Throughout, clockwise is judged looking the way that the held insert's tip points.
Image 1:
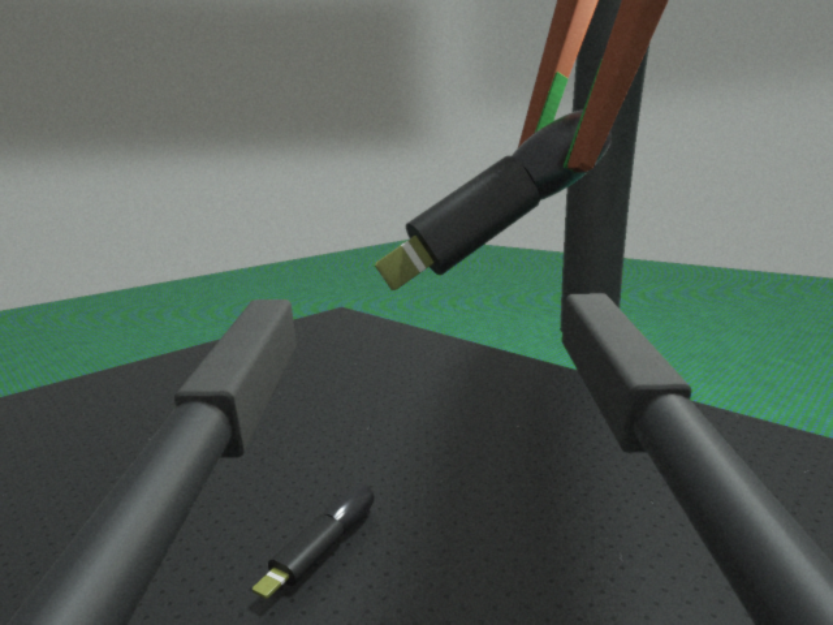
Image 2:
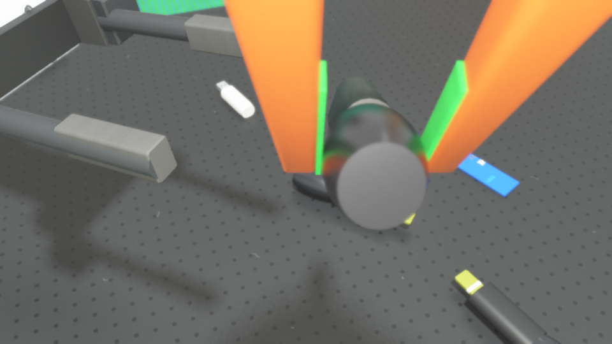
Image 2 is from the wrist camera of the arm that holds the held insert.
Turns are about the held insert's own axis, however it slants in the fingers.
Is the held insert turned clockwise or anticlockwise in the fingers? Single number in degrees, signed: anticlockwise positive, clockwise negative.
-18
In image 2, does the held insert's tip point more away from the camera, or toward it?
away
